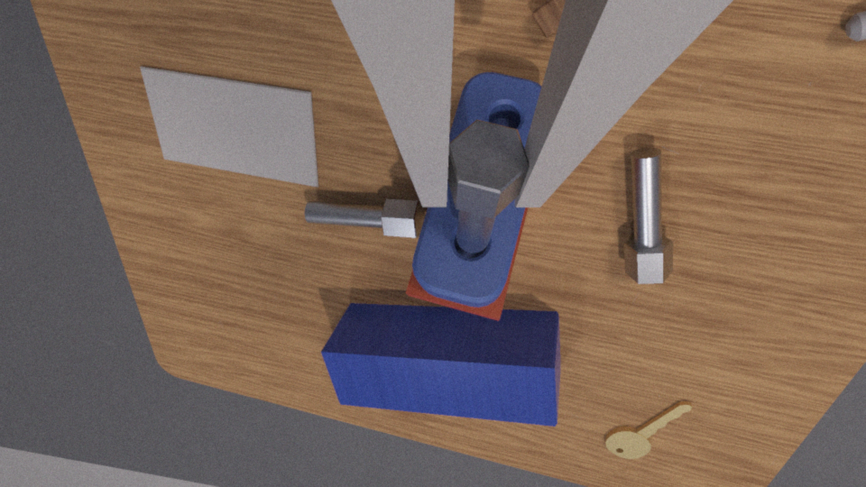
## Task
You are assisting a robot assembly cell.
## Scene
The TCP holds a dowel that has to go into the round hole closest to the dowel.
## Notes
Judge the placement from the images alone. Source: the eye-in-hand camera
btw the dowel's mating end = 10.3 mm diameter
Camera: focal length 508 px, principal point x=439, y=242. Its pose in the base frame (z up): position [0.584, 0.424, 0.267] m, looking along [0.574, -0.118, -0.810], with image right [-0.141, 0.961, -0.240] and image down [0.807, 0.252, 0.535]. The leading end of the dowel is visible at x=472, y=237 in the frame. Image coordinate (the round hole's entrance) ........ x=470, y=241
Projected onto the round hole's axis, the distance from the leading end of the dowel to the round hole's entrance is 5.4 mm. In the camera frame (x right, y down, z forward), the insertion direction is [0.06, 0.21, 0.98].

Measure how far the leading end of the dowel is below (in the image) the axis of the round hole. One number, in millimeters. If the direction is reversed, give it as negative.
0
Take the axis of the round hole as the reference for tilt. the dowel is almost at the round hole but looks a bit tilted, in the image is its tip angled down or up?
its tip is angled down.
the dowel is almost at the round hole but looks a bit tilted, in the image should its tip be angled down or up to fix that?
its tip should be angled up.
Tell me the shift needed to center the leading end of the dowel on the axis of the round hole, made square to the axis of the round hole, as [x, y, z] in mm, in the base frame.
[0.1, -0.7, 0.1]
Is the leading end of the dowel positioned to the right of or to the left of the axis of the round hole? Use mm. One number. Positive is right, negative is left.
1
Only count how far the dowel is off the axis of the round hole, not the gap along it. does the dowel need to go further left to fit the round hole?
yes
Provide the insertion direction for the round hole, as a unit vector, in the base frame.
[0.72, 0.00, -0.69]
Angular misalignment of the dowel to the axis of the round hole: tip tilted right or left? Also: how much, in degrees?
4° left
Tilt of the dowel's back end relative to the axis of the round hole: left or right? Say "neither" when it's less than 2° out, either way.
Right
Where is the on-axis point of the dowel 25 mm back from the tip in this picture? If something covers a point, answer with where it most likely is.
x=478, y=206
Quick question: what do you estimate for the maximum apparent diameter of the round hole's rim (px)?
34
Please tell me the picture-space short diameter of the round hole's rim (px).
33
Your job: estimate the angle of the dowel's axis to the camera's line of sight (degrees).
20
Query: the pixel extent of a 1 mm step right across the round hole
3.1
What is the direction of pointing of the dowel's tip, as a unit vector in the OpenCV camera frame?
[0.00, 0.32, 0.95]
